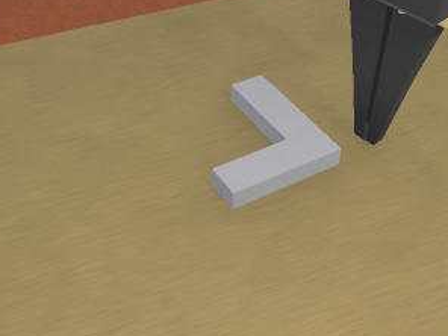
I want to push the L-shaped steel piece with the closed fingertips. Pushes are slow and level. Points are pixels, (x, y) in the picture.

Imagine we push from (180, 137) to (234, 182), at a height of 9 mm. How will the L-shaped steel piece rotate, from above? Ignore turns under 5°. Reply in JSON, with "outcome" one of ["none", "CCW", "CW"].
{"outcome": "CCW"}
